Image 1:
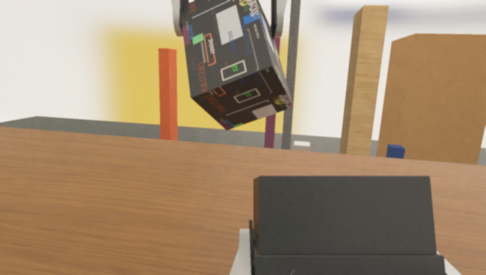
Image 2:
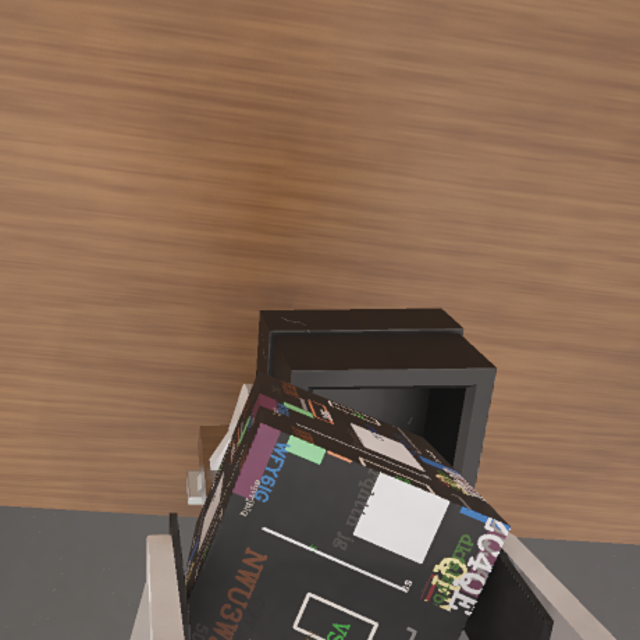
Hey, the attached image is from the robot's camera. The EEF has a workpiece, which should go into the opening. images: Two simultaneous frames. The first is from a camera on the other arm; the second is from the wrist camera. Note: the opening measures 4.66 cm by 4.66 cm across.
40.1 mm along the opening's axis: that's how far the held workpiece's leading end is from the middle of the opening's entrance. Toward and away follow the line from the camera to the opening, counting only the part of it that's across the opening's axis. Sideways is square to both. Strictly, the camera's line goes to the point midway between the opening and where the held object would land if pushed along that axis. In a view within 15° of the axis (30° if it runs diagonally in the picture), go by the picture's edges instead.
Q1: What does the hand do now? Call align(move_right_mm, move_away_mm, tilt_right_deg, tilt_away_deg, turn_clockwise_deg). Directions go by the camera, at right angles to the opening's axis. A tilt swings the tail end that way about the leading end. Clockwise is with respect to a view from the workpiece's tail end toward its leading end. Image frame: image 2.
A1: align(21.7, 33.0, 1, 20, -20)

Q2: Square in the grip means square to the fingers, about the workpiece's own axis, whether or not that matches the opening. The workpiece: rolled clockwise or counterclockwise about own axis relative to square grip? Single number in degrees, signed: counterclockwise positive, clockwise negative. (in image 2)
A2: -22
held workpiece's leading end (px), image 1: (246, 103)
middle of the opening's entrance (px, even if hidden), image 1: (322, 177)
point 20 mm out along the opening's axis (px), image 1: (321, 134)
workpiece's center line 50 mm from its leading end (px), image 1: (231, 34)
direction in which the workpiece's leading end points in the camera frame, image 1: [0.17, 0.88, -0.44]
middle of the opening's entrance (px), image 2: (383, 458)
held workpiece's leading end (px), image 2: (306, 481)
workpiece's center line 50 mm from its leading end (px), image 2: (324, 555)
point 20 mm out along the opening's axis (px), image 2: (405, 496)
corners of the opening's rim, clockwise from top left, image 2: (314, 392), (469, 391), (447, 519), (303, 521)
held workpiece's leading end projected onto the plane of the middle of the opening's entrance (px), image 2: (276, 405)
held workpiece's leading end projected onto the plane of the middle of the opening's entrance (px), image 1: (246, 178)

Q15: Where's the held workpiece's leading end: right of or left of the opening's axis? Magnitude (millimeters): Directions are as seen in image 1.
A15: left, 37 mm

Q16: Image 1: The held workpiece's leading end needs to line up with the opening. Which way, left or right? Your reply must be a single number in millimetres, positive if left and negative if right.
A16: -37
